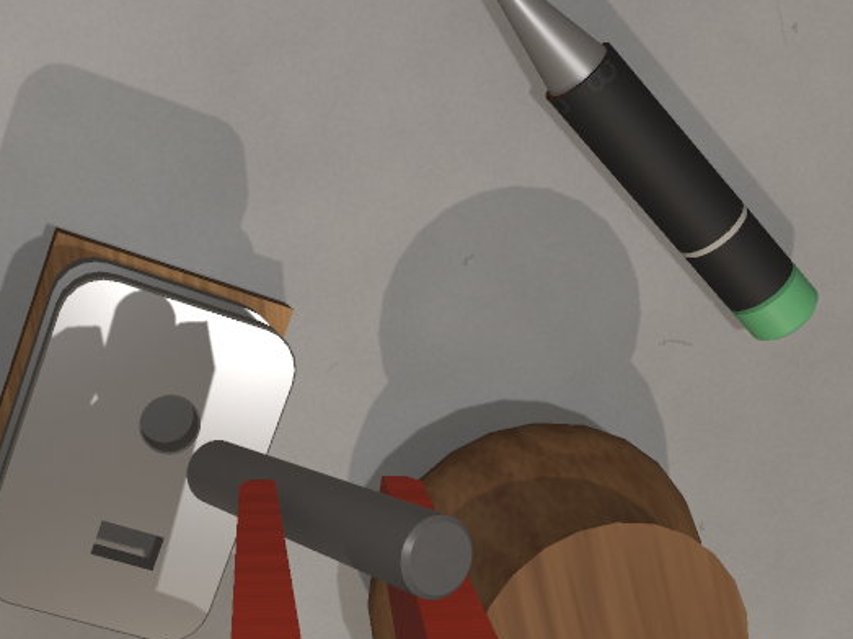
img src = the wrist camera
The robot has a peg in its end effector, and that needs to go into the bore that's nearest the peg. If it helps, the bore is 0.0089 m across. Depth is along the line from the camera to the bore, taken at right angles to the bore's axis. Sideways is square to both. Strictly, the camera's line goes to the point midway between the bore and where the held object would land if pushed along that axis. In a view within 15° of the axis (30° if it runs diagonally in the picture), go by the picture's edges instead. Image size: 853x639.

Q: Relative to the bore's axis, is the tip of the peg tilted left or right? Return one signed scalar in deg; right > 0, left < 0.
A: -17
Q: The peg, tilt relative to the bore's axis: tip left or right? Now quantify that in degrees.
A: left, 17°
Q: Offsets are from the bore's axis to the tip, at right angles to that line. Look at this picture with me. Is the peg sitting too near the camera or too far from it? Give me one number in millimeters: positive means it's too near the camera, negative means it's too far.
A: +3 mm
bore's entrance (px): (170, 424)
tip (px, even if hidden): (214, 471)
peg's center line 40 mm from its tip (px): (383, 536)
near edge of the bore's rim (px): (157, 400)
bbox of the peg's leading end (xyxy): [189, 443, 239, 498]
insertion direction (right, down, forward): [-0.17, -0.24, 0.96]
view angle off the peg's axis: 27°
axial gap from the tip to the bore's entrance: 35 mm
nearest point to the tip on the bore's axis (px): (205, 496)
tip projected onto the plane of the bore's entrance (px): (177, 403)
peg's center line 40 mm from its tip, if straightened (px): (279, 589)
